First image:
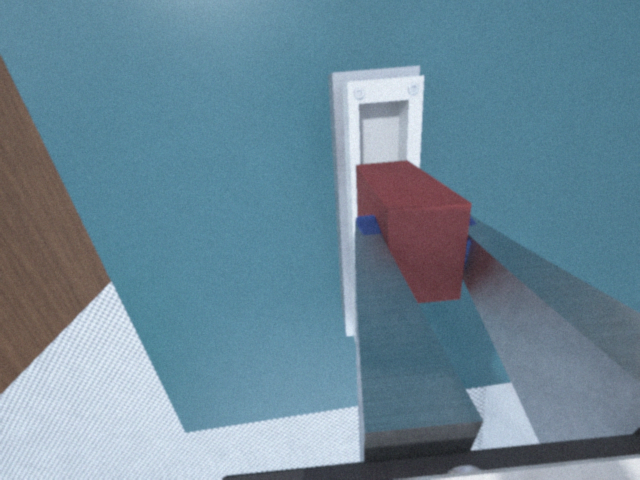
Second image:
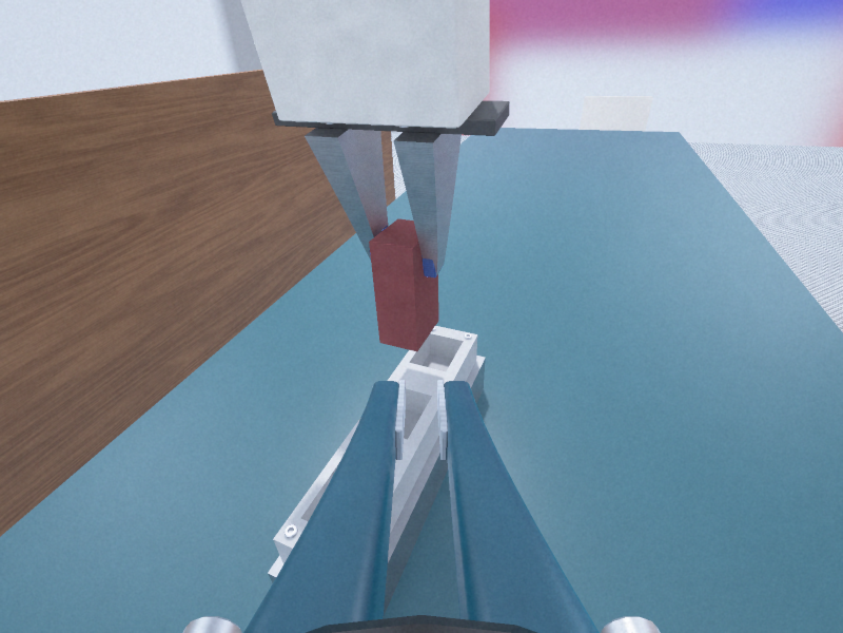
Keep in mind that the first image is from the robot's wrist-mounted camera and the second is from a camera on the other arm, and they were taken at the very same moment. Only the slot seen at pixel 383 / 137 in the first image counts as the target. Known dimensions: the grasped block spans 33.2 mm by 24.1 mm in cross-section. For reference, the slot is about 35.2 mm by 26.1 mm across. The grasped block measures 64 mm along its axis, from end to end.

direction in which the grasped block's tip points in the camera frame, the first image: [-0.05, -0.41, 0.91]
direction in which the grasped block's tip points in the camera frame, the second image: [0.03, 0.83, 0.55]
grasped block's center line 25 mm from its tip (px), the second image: [408, 296]
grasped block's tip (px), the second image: [410, 332]
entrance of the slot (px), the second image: [437, 351]
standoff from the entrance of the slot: 0.0297 m
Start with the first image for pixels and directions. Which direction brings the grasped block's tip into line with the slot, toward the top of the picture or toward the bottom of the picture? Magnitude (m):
0.0238 m up
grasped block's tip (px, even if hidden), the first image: [381, 196]
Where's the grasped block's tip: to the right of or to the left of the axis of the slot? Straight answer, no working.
left
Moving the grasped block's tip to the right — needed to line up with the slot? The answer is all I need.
yes
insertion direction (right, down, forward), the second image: [0.03, 0.83, 0.55]
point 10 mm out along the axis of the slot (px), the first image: [388, 139]
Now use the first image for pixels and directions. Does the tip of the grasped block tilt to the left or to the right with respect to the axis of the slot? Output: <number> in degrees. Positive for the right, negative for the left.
0
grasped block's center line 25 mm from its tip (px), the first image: [394, 214]
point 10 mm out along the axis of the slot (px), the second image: [436, 339]
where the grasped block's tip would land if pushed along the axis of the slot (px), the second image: [412, 369]
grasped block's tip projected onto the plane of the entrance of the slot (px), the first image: [369, 181]
